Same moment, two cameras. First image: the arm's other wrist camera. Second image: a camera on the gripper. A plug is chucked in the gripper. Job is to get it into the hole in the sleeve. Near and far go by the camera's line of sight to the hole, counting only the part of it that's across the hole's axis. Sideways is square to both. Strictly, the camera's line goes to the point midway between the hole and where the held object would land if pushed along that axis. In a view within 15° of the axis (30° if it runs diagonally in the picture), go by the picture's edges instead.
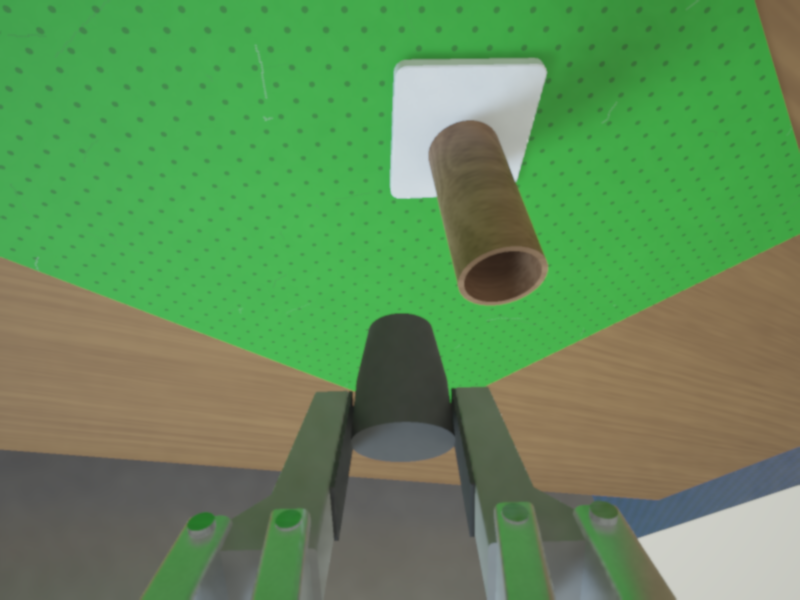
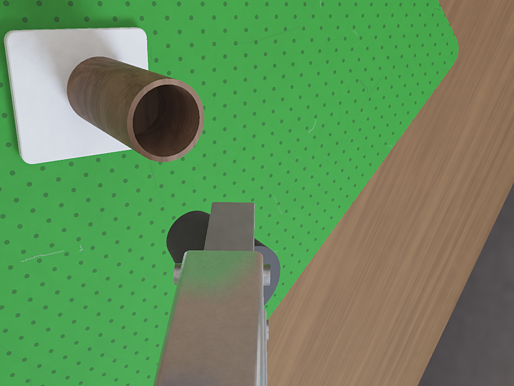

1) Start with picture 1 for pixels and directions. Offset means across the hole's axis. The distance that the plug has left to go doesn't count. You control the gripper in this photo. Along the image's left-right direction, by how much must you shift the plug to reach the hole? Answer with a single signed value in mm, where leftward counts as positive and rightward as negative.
-35.1 mm
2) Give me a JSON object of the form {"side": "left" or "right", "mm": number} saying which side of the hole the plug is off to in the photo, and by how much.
{"side": "left", "mm": 35.1}
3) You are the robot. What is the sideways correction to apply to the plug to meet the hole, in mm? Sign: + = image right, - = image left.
+35.1 mm
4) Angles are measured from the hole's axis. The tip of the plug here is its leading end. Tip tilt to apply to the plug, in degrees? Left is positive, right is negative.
+5°
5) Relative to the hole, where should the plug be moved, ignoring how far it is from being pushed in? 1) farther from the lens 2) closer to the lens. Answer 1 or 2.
1
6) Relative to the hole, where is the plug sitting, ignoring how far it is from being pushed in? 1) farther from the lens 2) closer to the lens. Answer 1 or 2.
2
